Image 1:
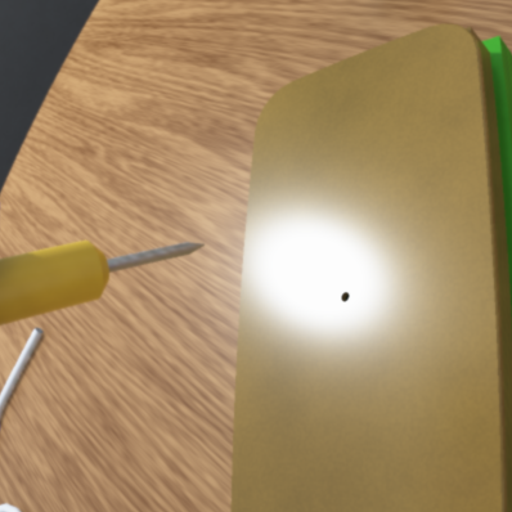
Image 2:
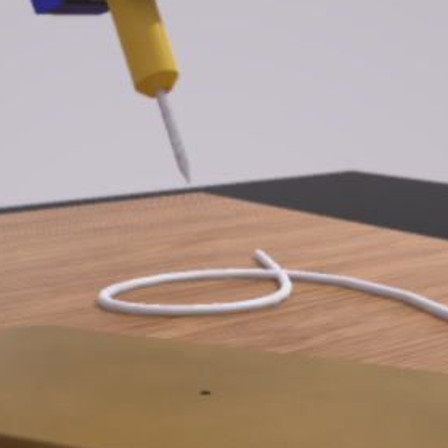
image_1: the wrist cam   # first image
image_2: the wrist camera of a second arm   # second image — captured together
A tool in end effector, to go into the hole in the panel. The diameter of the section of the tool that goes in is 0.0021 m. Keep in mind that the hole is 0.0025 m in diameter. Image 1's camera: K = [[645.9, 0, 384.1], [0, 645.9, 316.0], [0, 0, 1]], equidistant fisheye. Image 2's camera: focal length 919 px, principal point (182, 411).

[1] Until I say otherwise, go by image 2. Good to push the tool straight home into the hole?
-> Not yet. Tilt the tool's back end 17 degrees to the right and 24 degrees nearer to the camera, pivoting on its tip. Move the tool 3.2 mm to the right. Then push it straight in.
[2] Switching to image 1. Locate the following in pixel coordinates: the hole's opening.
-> (345, 296)
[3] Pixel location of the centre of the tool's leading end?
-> (204, 244)
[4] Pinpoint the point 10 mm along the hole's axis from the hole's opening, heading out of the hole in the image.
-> (317, 284)
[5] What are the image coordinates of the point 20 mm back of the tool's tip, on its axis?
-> (96, 268)
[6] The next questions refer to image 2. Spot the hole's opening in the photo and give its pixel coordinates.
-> (205, 393)
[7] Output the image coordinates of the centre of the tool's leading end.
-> (189, 183)
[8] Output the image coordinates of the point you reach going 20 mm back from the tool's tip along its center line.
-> (158, 86)
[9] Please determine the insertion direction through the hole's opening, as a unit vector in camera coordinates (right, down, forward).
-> [0.01, 0.93, 0.37]
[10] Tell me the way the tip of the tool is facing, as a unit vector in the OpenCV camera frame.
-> [0.30, 0.95, -0.05]
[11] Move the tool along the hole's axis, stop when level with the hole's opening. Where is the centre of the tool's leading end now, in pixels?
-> (190, 393)
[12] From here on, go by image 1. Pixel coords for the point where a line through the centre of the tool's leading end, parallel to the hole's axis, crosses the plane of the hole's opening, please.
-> (350, 307)
